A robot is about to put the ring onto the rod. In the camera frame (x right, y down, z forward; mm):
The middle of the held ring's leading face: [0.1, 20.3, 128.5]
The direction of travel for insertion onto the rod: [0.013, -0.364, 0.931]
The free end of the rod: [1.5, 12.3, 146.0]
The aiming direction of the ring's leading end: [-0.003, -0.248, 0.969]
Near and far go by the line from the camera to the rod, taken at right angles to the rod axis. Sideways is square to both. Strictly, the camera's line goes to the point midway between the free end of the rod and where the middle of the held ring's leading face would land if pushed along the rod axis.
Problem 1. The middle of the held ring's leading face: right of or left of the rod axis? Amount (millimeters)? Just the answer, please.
Left, 1 mm

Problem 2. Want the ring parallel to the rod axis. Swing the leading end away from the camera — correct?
No

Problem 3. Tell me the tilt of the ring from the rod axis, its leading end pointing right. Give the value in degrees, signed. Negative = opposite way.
-1

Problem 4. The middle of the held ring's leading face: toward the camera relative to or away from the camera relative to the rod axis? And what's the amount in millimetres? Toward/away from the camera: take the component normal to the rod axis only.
Away, 1 mm
